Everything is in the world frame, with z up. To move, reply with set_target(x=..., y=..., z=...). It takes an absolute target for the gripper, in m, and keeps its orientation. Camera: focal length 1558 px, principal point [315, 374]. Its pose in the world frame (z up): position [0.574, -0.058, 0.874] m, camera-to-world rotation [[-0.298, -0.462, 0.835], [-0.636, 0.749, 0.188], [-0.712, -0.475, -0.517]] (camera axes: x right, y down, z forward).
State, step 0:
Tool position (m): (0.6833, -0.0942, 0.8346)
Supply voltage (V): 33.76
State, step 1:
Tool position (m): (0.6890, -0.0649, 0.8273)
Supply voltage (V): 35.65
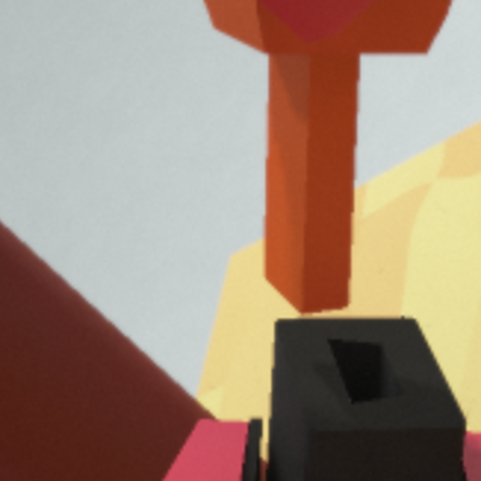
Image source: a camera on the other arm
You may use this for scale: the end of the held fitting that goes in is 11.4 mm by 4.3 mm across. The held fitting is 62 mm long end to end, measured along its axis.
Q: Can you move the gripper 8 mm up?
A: set_target(x=0.6890, y=-0.0649, z=0.8353)
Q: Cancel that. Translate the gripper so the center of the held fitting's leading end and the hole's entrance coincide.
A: set_target(x=0.6882, y=-0.0627, z=0.8187)
